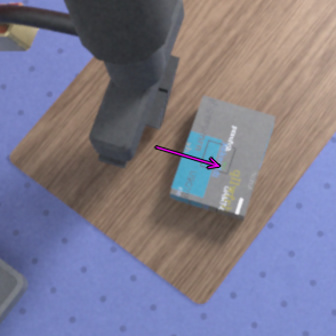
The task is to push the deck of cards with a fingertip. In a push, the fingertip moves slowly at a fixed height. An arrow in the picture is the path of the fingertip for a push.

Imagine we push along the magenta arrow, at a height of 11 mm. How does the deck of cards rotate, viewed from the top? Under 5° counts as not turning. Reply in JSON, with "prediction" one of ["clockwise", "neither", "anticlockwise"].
{"prediction": "anticlockwise"}
